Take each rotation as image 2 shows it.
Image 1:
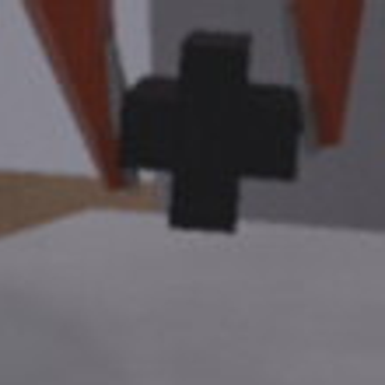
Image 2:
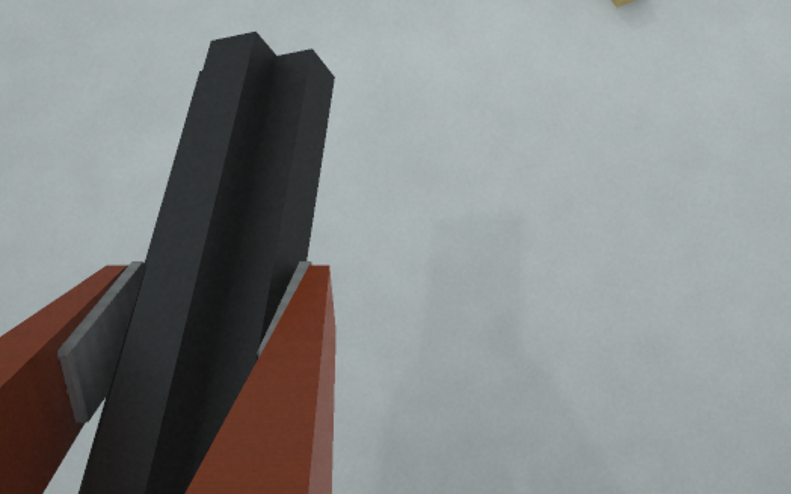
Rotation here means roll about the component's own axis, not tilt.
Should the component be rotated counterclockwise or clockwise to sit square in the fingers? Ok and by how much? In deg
clockwise, 16 degrees
